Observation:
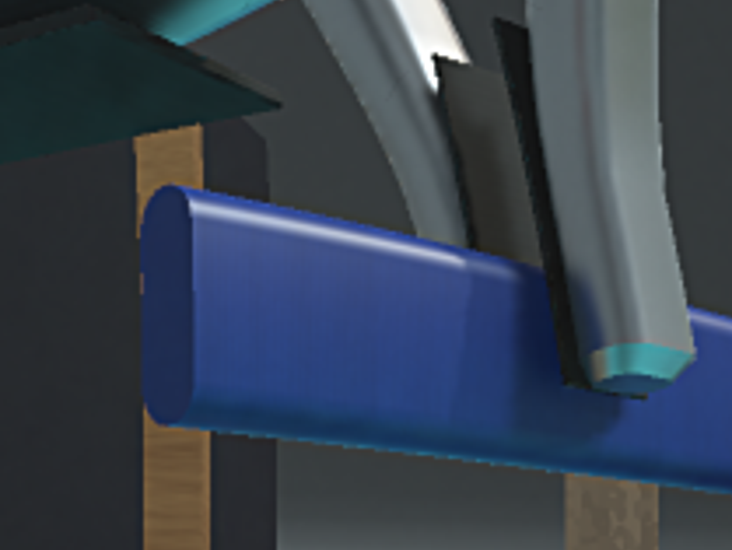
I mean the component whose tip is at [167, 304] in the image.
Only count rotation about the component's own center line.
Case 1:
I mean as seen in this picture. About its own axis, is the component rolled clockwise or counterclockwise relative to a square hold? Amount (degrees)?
9° clockwise

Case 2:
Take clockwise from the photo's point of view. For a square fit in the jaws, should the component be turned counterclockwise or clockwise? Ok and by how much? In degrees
9° counterclockwise

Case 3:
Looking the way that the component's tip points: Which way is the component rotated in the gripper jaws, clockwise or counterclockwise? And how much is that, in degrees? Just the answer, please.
9° counterclockwise

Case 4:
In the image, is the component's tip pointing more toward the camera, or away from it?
Toward

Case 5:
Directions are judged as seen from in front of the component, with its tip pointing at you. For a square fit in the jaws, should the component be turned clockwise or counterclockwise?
Counterclockwise
